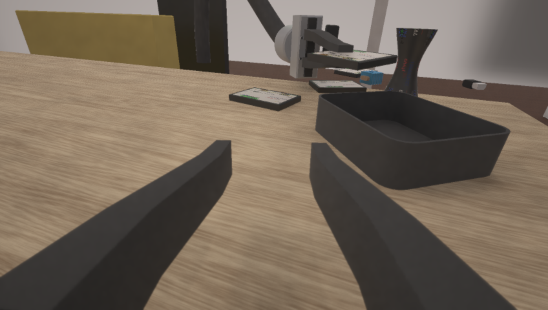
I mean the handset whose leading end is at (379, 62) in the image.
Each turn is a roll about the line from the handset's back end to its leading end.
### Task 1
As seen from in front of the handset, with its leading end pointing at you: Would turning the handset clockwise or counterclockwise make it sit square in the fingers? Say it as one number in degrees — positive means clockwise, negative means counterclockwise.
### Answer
4
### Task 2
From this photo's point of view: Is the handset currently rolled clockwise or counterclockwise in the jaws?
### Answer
Counterclockwise
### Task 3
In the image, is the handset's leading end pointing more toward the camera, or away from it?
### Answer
Toward
